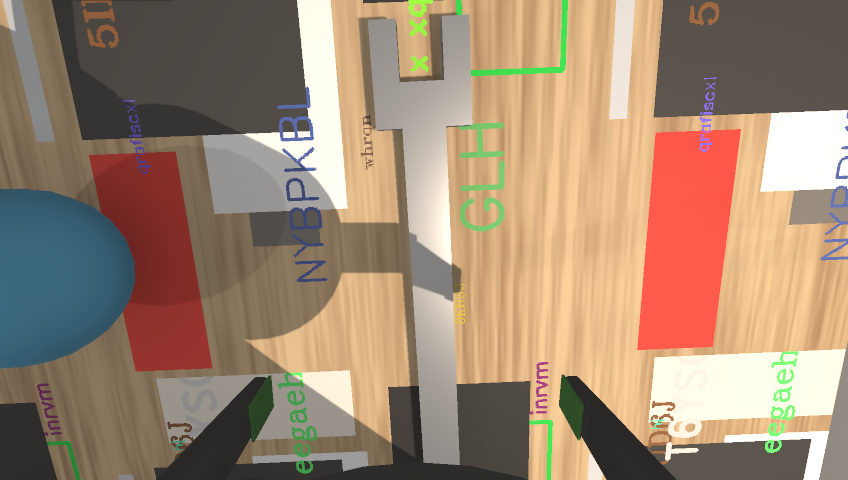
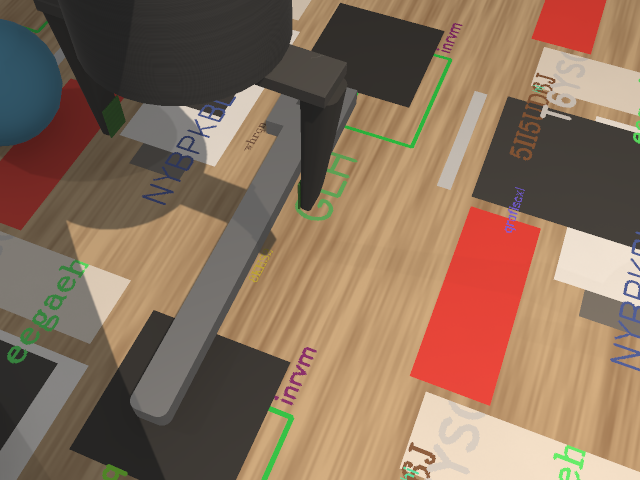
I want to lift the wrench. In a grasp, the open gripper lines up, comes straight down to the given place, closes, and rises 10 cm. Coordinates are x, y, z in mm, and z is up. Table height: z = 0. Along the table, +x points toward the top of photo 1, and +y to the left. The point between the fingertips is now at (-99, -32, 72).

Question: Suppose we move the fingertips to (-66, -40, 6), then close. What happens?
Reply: It's held firmly, and lifts cleanly.

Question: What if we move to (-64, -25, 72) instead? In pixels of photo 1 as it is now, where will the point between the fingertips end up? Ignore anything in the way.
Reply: (395, 289)

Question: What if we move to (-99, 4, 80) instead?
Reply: (299, 407)
